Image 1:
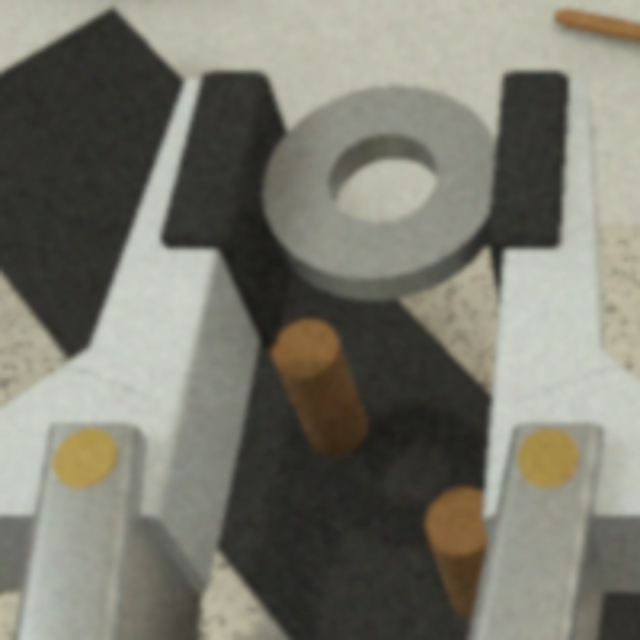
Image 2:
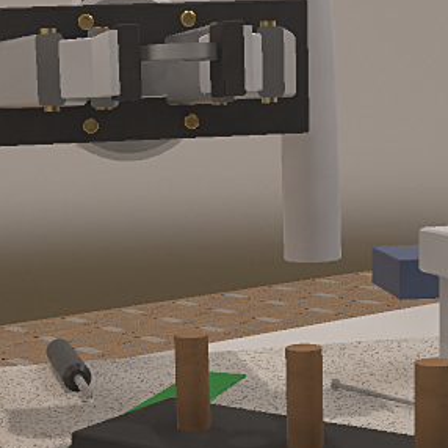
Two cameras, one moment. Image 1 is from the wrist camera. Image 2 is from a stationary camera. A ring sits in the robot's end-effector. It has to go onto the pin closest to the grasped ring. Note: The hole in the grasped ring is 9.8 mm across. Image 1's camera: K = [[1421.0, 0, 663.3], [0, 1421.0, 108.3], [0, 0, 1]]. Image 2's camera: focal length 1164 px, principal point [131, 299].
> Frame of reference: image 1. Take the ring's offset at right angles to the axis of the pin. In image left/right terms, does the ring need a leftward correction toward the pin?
Yes
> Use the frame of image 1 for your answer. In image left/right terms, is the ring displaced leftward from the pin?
No
